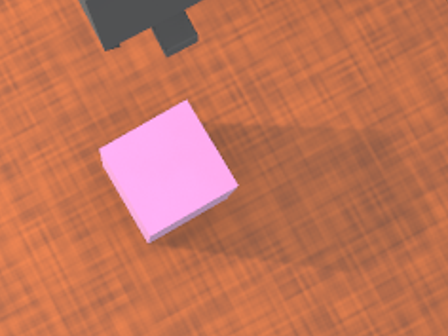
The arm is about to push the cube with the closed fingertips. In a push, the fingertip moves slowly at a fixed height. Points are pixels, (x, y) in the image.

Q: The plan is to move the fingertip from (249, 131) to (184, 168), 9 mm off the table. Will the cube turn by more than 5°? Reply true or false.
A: false
